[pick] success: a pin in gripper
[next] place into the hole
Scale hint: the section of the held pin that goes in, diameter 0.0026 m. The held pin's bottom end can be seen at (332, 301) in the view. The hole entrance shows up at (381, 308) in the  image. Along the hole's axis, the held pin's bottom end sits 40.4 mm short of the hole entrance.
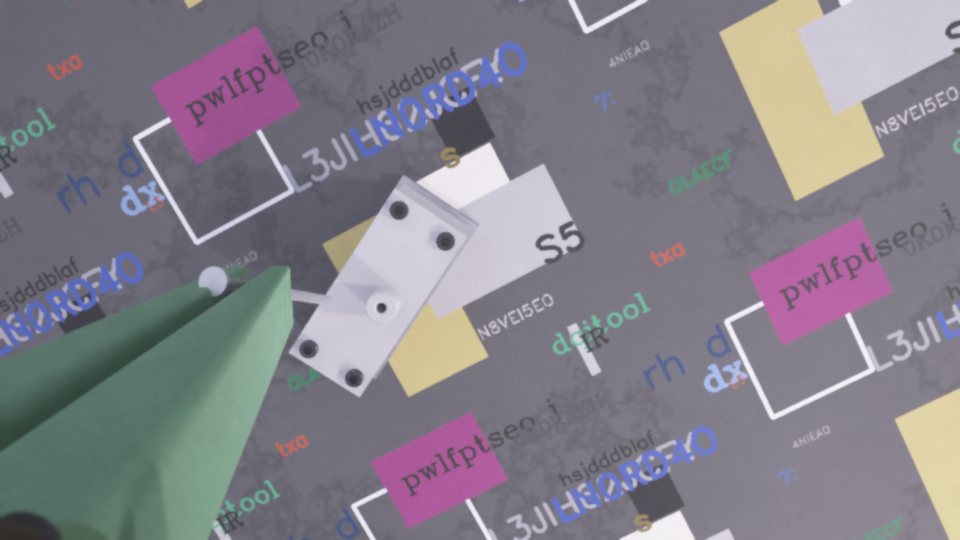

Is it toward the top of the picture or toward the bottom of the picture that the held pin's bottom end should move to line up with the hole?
down
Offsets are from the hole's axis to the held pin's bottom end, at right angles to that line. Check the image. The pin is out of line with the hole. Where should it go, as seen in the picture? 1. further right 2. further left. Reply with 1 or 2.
1
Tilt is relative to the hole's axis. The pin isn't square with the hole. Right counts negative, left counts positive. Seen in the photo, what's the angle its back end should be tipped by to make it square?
-7.2°
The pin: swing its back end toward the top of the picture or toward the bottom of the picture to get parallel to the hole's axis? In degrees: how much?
15.0 deg down
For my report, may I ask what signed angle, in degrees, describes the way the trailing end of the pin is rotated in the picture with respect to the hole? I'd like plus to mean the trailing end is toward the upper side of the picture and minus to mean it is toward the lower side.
+15.0°
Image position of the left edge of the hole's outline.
(375, 308)
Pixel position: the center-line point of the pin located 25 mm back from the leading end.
(297, 295)
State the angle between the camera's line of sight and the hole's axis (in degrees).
15.1
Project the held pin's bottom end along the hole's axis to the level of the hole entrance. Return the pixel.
(357, 276)
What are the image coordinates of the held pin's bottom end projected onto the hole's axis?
(360, 338)
